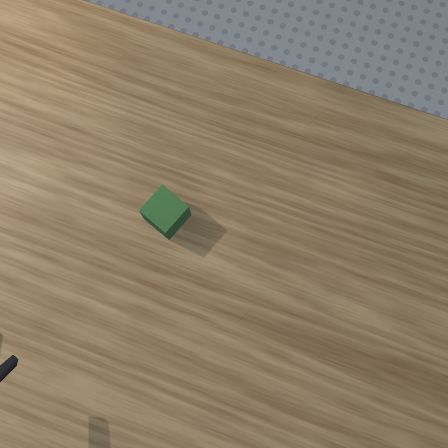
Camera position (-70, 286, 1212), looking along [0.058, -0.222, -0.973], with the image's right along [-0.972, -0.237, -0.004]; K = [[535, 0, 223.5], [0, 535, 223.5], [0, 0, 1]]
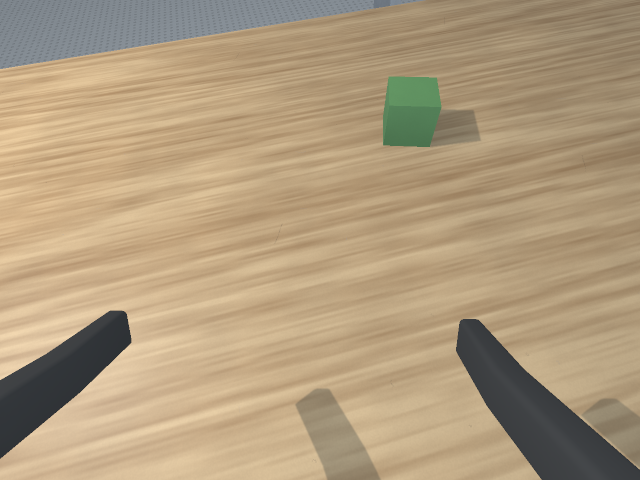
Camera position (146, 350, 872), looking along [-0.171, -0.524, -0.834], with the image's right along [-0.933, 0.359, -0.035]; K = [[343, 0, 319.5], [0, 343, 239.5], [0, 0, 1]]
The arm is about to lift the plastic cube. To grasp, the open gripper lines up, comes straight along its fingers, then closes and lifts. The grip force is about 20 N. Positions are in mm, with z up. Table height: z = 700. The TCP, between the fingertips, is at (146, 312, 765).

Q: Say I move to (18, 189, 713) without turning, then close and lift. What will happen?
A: It's held firmly, and lifts cleanly.
